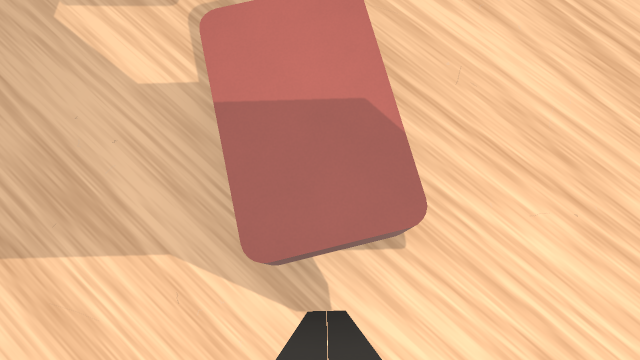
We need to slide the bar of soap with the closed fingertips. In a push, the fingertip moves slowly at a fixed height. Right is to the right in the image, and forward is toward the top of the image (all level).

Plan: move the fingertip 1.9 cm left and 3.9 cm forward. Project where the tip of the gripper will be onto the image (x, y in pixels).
(273, 203)

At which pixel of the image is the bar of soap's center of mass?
(307, 124)

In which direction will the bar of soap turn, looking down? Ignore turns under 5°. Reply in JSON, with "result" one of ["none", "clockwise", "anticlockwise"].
{"result": "clockwise"}

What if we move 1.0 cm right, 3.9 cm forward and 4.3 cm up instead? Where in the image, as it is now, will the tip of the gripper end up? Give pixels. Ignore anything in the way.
(366, 172)
